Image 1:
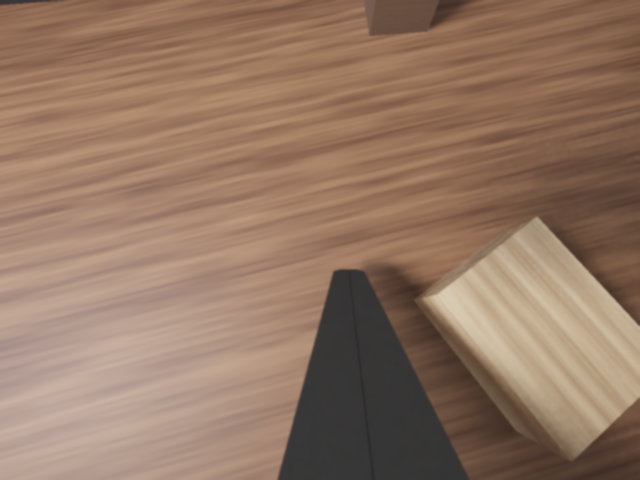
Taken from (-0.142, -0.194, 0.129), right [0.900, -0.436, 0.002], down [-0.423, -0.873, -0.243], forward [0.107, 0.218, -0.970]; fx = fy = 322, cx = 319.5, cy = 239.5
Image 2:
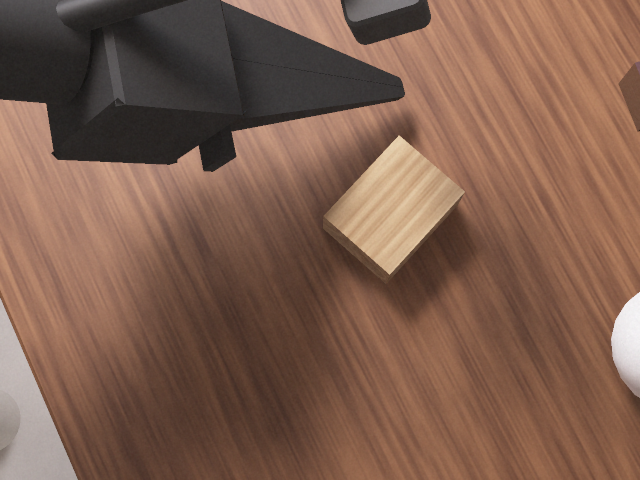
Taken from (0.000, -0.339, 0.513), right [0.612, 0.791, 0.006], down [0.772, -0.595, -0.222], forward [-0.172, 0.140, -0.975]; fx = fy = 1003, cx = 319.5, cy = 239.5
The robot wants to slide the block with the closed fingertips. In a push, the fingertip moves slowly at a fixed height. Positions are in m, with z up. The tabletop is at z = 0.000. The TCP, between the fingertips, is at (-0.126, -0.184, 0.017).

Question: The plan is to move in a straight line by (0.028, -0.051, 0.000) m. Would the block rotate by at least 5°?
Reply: Yes.

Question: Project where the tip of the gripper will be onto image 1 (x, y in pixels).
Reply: (495, 374)

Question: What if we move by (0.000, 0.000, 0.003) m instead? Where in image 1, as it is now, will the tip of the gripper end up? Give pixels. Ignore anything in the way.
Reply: (348, 271)

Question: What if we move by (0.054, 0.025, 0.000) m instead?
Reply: (443, 153)

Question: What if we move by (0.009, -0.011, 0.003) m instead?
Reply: (386, 289)
